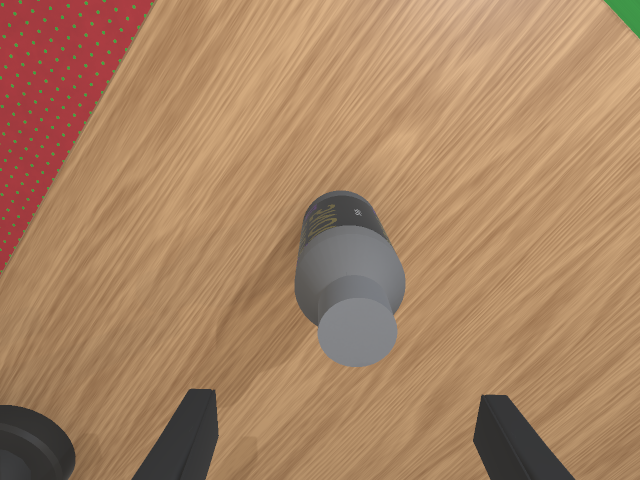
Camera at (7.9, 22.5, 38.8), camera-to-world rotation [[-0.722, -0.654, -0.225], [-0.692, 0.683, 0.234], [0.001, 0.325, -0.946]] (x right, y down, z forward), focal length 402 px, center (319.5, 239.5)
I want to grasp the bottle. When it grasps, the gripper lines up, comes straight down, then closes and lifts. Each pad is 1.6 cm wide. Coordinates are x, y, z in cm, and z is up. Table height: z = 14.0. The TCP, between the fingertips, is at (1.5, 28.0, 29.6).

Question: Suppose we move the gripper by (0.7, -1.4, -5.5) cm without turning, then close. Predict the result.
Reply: It's held firmly, and lifts cleanly.

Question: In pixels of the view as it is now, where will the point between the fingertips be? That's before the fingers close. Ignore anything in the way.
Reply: (350, 285)

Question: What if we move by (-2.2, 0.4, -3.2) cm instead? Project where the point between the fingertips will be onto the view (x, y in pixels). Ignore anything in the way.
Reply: (375, 392)

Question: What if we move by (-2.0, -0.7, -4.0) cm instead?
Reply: (389, 358)
